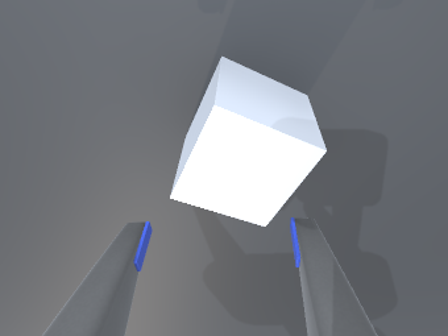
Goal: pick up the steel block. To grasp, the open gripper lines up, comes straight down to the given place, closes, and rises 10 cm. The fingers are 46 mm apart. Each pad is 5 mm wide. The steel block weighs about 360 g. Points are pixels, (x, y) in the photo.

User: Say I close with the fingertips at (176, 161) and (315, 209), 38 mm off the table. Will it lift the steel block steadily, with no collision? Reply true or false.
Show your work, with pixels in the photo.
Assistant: Way in: clear.
Between the pads: nothing. They close 4 mm short of it.
Answer: false
